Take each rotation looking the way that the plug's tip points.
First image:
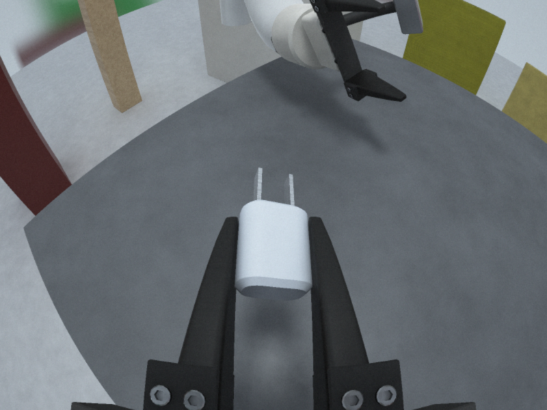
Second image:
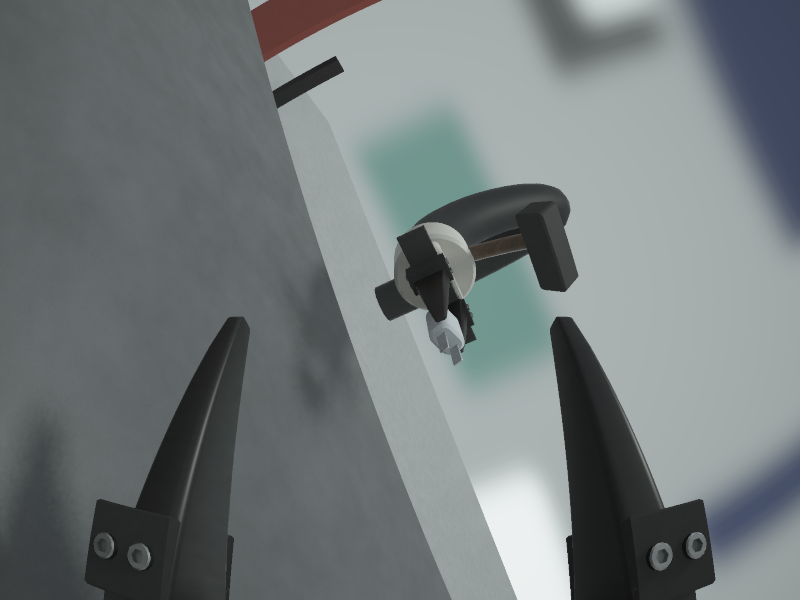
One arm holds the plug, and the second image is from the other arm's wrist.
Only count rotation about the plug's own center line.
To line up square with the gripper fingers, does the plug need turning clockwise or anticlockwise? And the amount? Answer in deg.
anticlockwise, 17°
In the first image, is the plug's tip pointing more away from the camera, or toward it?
away
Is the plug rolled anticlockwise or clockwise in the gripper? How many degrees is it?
clockwise, 17°
